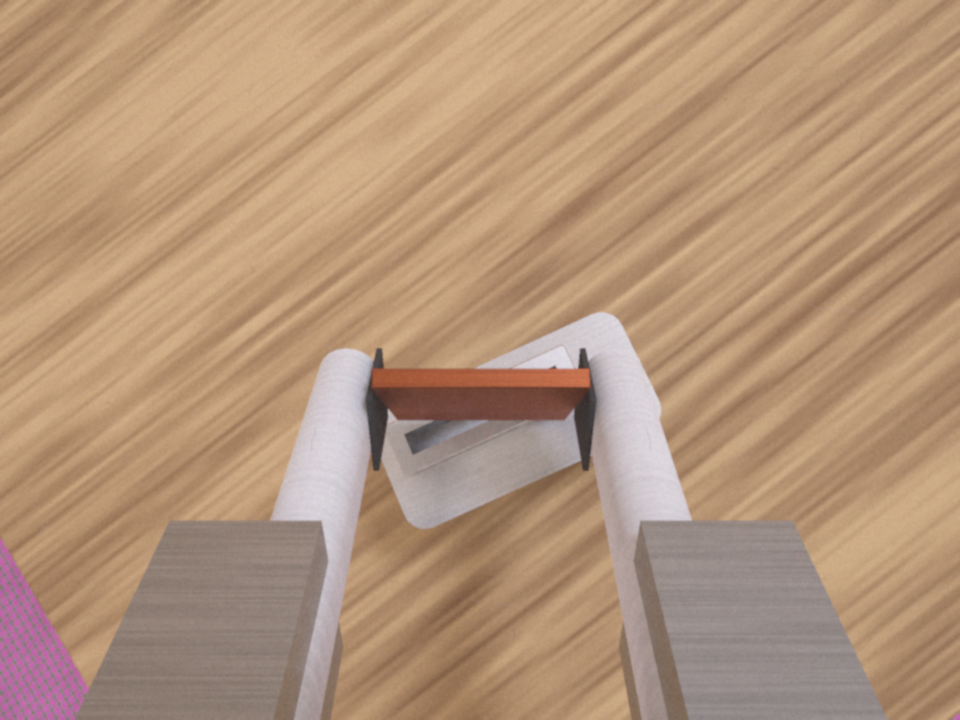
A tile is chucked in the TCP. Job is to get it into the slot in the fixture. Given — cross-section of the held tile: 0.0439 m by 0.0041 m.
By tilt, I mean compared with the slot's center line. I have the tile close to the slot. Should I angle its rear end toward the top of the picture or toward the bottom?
Bottom

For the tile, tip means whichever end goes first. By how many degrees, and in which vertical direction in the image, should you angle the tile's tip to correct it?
4° up

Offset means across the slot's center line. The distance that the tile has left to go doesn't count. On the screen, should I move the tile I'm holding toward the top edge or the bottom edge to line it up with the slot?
top

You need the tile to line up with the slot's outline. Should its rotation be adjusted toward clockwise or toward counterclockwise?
It should be adjusted toward counterclockwise.

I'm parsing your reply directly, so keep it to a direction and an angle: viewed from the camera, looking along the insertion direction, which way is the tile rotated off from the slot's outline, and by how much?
clockwise 24°

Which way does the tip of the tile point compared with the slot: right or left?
Left

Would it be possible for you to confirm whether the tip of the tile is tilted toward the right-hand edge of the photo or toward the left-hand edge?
It is tilted toward the left-hand edge.

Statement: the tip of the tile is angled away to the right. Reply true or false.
false
